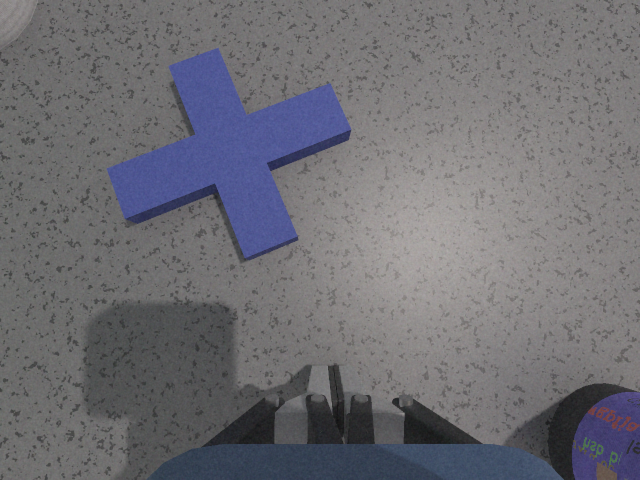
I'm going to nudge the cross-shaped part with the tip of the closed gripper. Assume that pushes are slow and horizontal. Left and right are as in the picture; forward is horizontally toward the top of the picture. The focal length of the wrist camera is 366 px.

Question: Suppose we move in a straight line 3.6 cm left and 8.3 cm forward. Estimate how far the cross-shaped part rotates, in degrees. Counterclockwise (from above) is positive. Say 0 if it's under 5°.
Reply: 0

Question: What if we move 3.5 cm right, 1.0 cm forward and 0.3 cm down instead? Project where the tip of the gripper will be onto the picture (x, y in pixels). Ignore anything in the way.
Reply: (411, 354)

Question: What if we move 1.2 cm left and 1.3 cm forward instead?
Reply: (305, 348)

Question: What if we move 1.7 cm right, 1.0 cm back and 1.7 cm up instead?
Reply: (380, 417)
